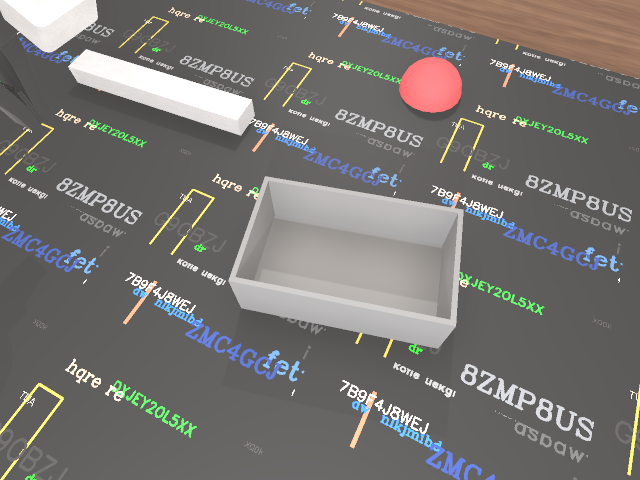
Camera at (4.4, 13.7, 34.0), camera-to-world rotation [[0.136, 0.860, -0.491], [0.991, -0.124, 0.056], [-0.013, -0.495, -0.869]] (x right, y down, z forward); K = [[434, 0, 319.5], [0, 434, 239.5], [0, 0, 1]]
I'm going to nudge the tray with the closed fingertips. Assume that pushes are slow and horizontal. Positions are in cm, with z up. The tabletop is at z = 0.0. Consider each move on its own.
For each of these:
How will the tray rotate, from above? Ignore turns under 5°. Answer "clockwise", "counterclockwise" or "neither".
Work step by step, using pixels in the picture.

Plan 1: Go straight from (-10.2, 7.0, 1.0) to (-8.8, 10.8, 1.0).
Center of mass: (348, 264)
Path: (219, 296) to (267, 305)
Looking along the push, its line passes 4.5 cm right of the center of mass.
Pushing on the right turns it counterclockwise.
Answer: counterclockwise

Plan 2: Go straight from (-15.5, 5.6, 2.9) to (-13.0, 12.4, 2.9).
Center of mass: (348, 264)
Path: (196, 231) to (279, 246)
The line of the push goes through the center of mass.
That leaves almost no lever to turn it.
Answer: neither

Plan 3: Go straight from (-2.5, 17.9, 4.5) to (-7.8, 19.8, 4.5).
Center of mass: (348, 264)
Path: (373, 359) to (385, 284)
Looking along the push, its line passes 3.0 cm right of the center of mass.
Pushing on the right turns it counterclockwise.
Answer: counterclockwise
